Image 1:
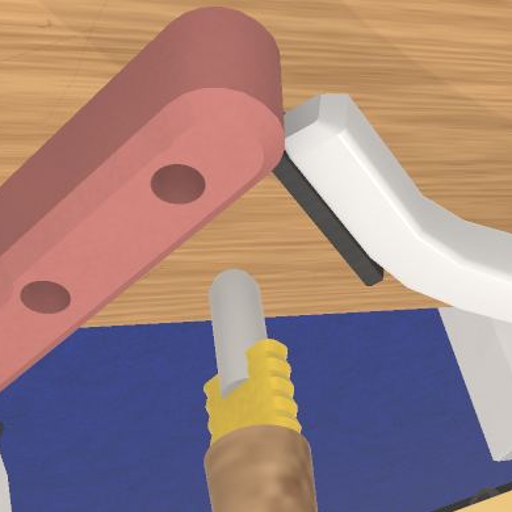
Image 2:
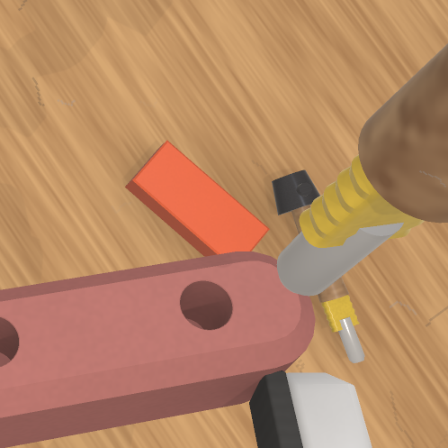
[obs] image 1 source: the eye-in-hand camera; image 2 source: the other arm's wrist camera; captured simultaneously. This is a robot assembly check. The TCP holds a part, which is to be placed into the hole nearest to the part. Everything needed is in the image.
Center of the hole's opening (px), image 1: (178, 185)
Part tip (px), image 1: (232, 282)
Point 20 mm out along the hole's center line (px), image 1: (174, 329)
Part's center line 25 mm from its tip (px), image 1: (263, 495)
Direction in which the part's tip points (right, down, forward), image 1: [-0.15, -0.76, 0.64]
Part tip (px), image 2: (297, 275)
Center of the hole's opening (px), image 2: (206, 304)
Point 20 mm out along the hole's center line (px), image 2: (259, 216)
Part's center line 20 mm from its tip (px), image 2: (415, 169)
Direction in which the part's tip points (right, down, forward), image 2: [-0.11, 0.44, 0.89]
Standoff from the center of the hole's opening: 14.4 mm
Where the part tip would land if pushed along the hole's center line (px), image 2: (253, 331)
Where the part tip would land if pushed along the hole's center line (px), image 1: (230, 182)
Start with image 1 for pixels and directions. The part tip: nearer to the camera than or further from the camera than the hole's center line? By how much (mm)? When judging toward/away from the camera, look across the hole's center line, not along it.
Nearer, 0.6 mm
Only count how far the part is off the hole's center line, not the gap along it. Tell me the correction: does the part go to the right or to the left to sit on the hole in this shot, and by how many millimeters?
To the left, 5.5 millimeters
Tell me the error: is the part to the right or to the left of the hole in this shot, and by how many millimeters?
To the right, 5.5 millimeters
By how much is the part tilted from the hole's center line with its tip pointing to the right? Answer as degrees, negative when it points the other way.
-5
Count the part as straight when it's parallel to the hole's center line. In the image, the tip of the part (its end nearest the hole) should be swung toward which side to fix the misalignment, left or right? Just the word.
right
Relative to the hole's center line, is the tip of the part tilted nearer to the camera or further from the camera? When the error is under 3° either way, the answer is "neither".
neither
